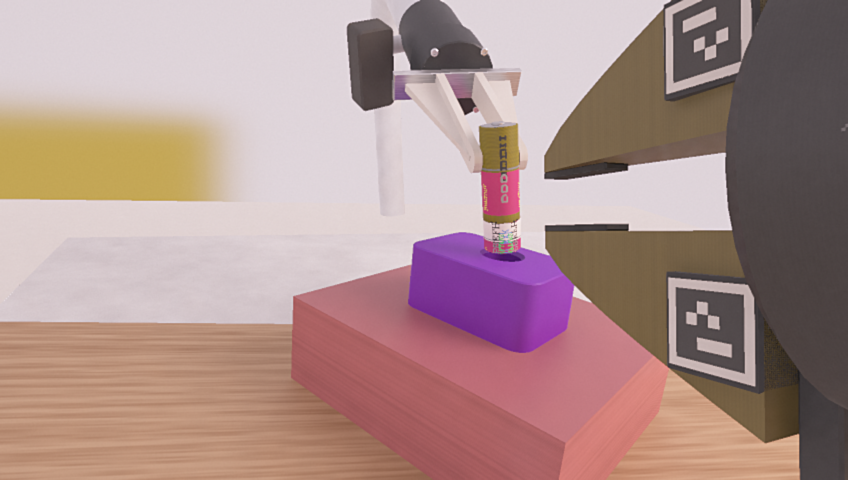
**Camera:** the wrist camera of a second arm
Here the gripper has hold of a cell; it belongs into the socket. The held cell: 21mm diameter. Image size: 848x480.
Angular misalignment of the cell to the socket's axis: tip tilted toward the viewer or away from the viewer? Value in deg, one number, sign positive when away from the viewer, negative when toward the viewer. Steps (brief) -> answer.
If it were straight, the cell would be seen about 74° from end-on
It's seen about 69° from end-on
Its top leans 74 - 69 = 5° toward the viewer, so its tip points away from the viewer
=> +5
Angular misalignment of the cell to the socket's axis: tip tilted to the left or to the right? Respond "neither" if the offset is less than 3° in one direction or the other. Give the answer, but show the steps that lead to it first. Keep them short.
Tip at (502, 247)
50 mm back along its center line: (499, 161)
If it were straight, that would be at (514, 160)
The difference has a component of 14.3 px to the left
At about 1.84 px/mm, that's 14.3 / 1.84 = 7.8 mm
Its top leans asin(7.8 / 50) = 9° that way, so its tip points to the right
=> right
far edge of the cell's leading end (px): (503, 241)
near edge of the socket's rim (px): (501, 260)
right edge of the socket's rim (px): (521, 257)
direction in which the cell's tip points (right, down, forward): [0.08, 0.95, 0.31]
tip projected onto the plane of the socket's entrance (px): (501, 255)
